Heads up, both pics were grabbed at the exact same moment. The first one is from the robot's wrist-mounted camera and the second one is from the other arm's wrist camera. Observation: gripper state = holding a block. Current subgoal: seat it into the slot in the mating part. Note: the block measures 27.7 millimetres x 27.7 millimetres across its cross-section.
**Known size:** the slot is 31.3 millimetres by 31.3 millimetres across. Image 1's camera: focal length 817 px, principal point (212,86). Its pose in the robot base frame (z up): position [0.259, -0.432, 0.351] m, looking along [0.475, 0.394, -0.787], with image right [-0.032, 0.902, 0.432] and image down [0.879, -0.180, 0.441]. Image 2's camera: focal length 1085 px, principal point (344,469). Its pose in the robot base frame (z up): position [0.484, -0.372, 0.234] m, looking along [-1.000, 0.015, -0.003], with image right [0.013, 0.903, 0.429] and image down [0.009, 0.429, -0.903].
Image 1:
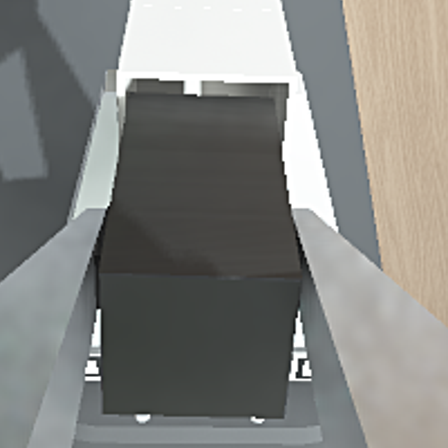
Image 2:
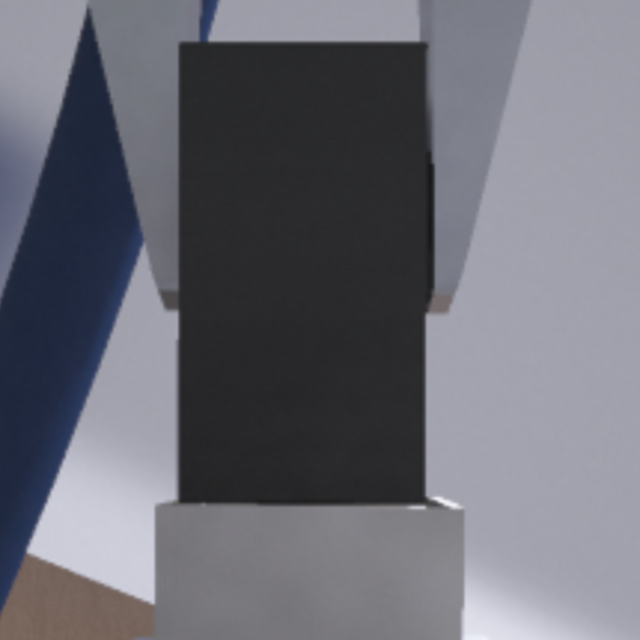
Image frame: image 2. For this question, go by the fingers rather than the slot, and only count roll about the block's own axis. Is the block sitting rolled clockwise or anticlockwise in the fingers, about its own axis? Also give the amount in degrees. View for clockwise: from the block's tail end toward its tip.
2.0 degrees clockwise
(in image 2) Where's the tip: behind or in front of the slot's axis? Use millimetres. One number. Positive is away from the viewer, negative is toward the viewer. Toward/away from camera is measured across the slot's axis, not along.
-1.0
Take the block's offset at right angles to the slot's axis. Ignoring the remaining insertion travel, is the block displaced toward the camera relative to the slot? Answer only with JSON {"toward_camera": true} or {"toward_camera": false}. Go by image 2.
{"toward_camera": true}
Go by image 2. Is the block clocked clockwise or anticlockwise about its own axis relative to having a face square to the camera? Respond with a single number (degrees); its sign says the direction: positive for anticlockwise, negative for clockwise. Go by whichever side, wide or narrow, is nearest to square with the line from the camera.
-2.1
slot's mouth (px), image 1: (204,150)
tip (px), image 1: (199,155)
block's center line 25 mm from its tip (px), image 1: (198,234)
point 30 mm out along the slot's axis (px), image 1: (204,248)
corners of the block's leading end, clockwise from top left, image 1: (129,91), (274,96), (263,213), (129,209)
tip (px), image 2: (305,498)
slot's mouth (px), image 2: (314,500)
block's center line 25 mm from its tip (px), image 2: (306,297)
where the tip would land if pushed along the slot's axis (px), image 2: (305,500)
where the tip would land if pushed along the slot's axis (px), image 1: (199,154)
